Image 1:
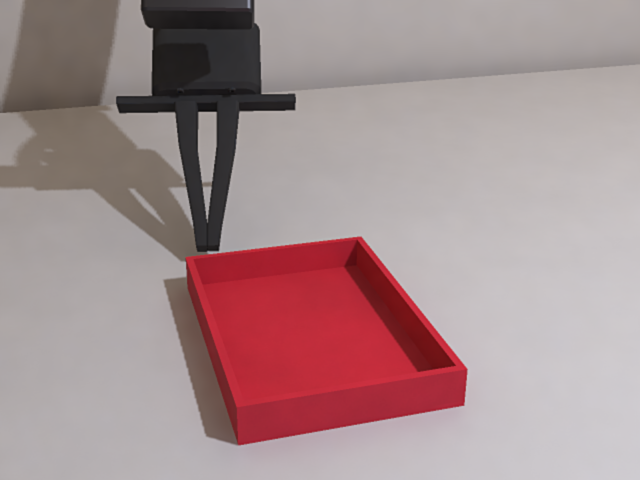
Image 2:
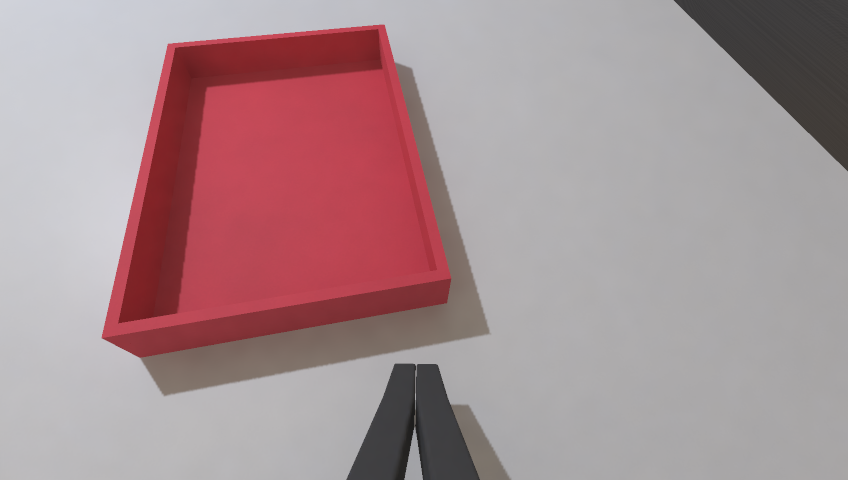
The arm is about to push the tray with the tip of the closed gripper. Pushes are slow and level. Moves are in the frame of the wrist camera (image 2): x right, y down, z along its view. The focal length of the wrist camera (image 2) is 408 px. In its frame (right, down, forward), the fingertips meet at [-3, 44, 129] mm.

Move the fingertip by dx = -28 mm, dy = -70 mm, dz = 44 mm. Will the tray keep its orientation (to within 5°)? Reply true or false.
false

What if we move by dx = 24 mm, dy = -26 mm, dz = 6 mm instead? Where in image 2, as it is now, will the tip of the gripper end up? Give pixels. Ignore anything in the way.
[487, 294]

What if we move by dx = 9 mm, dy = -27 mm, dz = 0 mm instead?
[442, 295]
